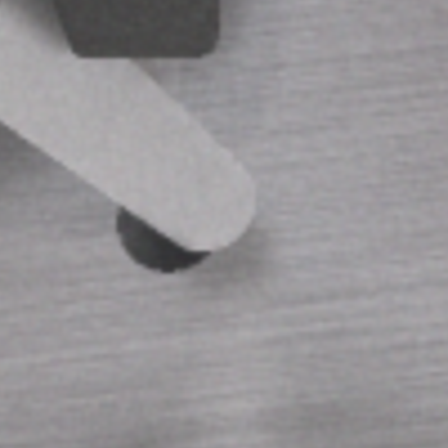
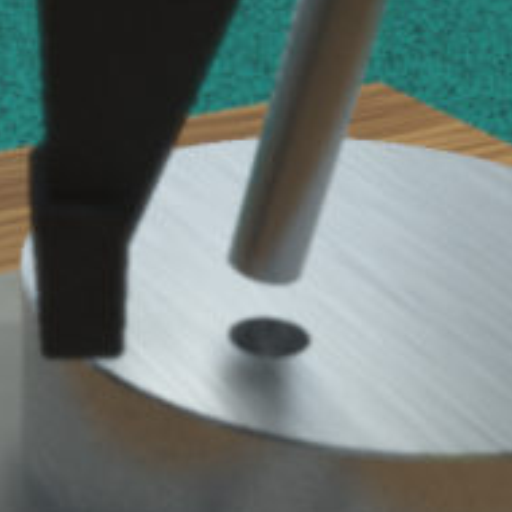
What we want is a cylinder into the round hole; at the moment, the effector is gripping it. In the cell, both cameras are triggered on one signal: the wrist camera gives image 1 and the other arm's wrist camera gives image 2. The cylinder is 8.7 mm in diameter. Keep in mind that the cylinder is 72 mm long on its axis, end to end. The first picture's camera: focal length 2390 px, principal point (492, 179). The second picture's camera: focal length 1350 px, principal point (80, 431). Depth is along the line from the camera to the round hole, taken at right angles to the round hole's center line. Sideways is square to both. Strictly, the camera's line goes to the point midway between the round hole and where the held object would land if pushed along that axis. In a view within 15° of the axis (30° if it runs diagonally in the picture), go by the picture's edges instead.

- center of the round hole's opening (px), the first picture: (170, 221)
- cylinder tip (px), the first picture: (205, 200)
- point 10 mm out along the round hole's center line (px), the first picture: (154, 185)
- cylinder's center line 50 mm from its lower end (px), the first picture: (39, 65)
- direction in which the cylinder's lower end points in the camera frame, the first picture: [0.10, 0.18, 0.98]
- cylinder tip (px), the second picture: (264, 265)
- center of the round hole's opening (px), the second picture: (269, 336)
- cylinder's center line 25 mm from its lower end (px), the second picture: (326, 53)
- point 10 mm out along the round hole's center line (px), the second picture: (278, 257)
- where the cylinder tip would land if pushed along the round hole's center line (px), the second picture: (258, 319)
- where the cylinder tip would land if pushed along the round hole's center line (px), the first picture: (215, 225)
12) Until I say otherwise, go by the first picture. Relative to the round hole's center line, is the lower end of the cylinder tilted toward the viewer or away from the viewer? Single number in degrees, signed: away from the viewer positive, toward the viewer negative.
+5
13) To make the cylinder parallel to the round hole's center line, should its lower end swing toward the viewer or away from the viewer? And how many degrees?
toward, 5°
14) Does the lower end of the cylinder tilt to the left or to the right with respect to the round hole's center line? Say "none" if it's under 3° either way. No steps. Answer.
right
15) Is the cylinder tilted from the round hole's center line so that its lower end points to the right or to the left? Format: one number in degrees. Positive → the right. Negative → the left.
+8
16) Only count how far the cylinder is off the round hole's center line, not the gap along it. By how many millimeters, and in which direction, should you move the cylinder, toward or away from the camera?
2.0 mm away from the camera
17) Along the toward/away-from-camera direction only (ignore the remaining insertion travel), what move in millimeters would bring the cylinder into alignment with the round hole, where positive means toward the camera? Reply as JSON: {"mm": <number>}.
{"mm": -2.0}
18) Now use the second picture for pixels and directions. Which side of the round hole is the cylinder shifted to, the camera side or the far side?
The far side, 3.7 mm.
